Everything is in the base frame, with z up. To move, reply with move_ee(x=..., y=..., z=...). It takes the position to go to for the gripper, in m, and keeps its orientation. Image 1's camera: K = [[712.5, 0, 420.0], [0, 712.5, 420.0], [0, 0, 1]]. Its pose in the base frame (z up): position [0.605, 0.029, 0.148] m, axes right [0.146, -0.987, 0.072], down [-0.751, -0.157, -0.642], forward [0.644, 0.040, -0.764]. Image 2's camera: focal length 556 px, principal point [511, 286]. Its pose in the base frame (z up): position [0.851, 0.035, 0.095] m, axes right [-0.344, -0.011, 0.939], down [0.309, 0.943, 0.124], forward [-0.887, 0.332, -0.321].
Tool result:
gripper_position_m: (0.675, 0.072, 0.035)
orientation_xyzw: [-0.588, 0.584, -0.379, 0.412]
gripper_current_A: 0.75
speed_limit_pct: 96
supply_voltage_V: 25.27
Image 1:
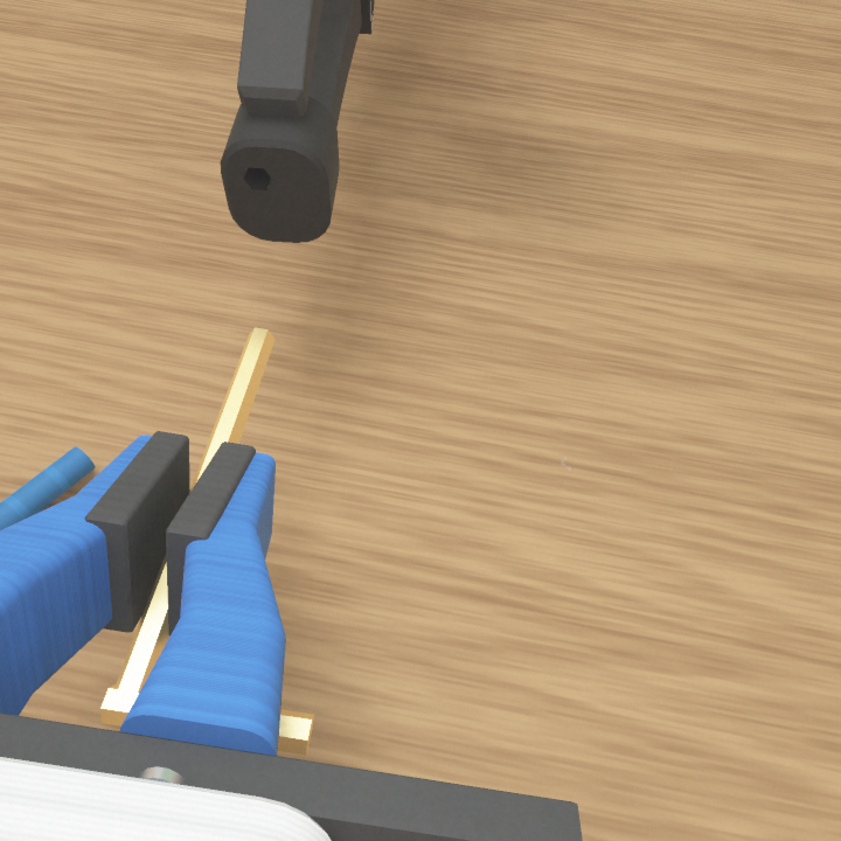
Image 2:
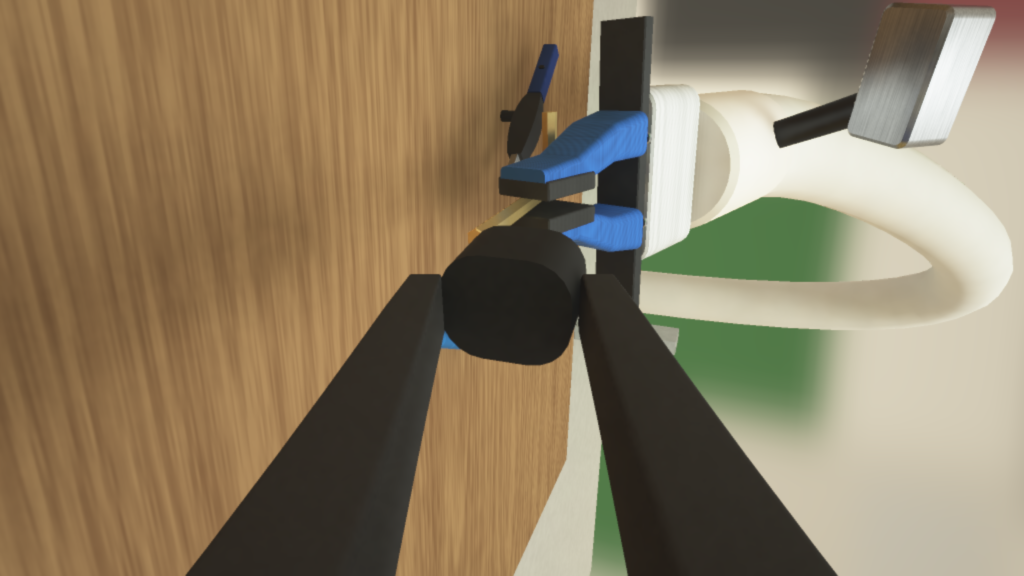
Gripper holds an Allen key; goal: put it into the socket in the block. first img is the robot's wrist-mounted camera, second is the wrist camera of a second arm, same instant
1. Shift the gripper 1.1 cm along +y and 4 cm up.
move_ee(x=0.675, y=0.083, z=0.075)

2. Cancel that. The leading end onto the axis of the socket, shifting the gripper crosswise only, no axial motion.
move_ee(x=0.673, y=0.074, z=0.059)

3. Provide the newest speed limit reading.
96%
